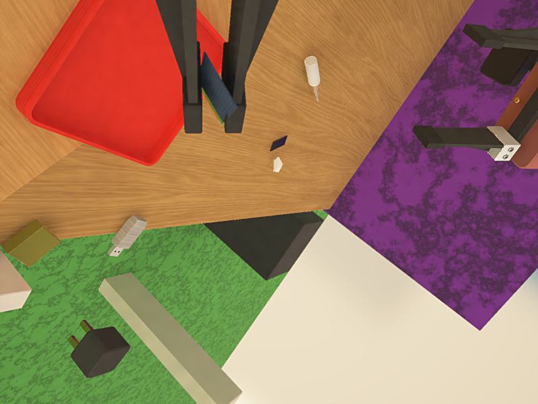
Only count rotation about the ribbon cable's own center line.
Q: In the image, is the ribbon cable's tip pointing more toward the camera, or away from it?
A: Away
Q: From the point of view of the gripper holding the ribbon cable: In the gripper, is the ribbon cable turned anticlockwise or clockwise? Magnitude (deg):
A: Anticlockwise, 30°
